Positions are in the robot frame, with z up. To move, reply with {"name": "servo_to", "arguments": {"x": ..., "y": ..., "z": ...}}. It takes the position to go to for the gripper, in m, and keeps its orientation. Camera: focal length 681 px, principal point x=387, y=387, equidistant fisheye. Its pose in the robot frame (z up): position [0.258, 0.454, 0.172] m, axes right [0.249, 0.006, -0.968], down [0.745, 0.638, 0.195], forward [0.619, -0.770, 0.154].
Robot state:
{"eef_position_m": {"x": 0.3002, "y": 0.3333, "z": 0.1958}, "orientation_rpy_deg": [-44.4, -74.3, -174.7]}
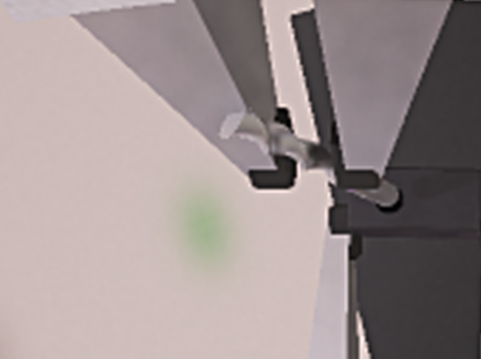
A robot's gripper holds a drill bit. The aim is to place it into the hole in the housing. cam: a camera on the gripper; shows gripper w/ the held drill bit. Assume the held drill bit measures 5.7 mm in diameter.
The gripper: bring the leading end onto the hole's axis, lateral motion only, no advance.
{"name": "servo_to", "arguments": {"x": 0.3004, "y": 0.3334, "z": 0.1961}}
